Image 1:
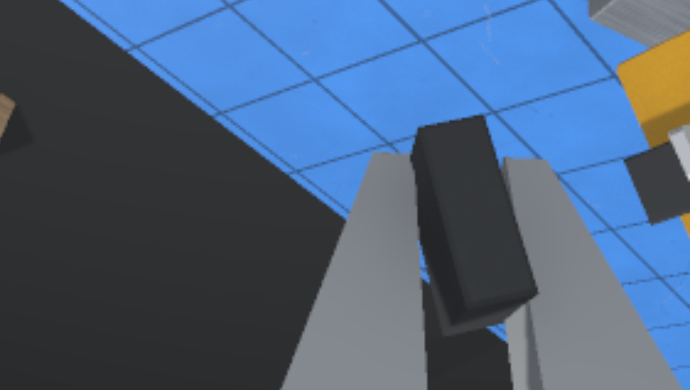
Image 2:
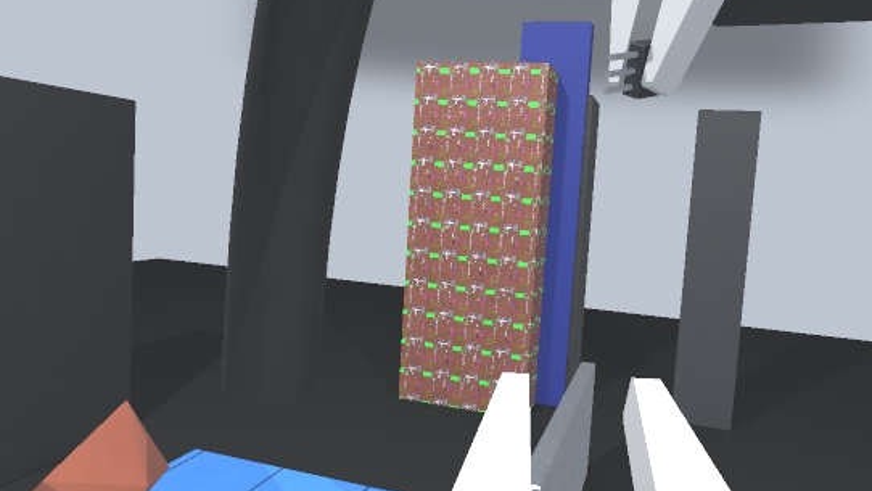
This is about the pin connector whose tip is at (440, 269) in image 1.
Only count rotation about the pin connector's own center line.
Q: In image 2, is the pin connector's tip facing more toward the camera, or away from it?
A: toward

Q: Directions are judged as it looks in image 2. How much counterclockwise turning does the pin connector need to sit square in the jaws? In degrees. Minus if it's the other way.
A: 14
